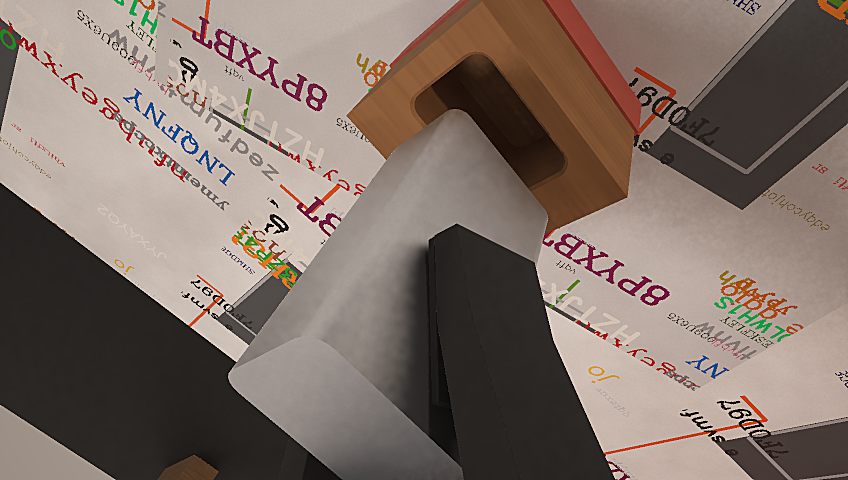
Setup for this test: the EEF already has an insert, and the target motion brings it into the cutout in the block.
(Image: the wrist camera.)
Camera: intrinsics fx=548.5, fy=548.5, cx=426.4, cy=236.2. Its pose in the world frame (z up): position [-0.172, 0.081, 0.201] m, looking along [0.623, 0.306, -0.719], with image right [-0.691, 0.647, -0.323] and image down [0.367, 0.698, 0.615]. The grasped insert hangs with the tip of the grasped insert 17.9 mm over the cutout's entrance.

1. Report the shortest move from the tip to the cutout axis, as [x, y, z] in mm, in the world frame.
[-5.1, -4.9, 0.0]
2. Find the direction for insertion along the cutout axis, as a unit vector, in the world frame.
[0.00, 0.00, -1.00]
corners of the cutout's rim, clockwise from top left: [406, 104], [479, 48], [571, 167], [494, 207]
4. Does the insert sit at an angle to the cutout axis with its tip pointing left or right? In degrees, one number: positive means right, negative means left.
0
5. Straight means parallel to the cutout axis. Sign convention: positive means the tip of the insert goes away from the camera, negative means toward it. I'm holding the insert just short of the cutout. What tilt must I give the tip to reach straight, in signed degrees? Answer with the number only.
-2
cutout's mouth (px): [487, 135]
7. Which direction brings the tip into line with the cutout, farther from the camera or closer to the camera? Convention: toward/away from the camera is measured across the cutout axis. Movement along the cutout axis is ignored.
closer
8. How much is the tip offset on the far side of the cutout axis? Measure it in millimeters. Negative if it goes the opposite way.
6.8
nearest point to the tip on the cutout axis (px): [471, 167]
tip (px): [468, 188]
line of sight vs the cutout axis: 32°
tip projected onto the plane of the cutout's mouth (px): [484, 155]
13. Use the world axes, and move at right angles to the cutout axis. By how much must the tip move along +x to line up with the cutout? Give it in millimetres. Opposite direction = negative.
-5.1
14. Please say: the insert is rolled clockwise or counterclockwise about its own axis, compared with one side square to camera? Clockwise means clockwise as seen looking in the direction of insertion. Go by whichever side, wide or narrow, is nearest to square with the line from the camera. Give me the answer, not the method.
clockwise
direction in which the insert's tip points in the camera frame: [0.30, -0.59, 0.75]
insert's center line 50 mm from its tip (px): [409, 313]
